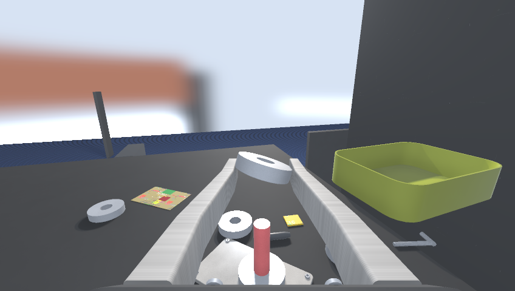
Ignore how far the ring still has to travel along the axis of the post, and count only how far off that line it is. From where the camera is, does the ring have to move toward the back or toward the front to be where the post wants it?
back

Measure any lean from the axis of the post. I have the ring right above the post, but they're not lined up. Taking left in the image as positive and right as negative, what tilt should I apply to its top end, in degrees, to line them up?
17°

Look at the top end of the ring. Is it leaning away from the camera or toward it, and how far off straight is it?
Away from the camera, 11 degrees

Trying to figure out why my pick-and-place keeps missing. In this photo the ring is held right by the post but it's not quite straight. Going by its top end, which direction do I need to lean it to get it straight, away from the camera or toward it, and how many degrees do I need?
Toward the camera, 11°
